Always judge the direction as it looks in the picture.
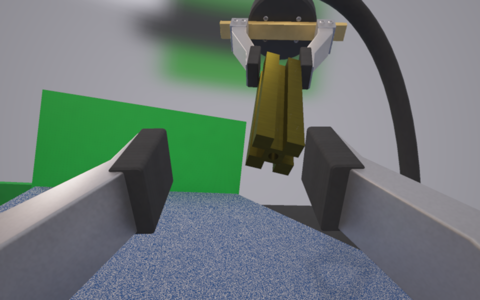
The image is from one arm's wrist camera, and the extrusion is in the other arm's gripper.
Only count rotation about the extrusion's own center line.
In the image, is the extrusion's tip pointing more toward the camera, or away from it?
Toward
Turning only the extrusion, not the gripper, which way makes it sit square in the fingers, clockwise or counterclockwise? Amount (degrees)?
14° counterclockwise
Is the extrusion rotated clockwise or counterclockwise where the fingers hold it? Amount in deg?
14° clockwise
